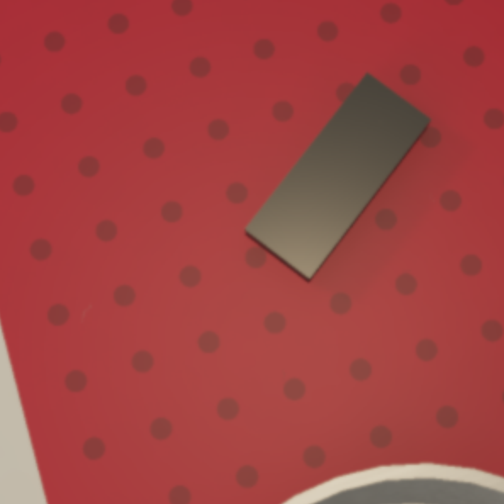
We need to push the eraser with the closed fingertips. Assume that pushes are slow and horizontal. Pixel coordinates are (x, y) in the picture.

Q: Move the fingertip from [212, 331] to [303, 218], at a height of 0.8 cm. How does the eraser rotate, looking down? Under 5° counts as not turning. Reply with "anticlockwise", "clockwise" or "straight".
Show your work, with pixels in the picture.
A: In the picture, it goes mostly up.
The center of mass is at [337, 177].
The push's line passes through the center of mass.
Pushing up, through the center of mass, slides it with almost no turn.
Answer: straight
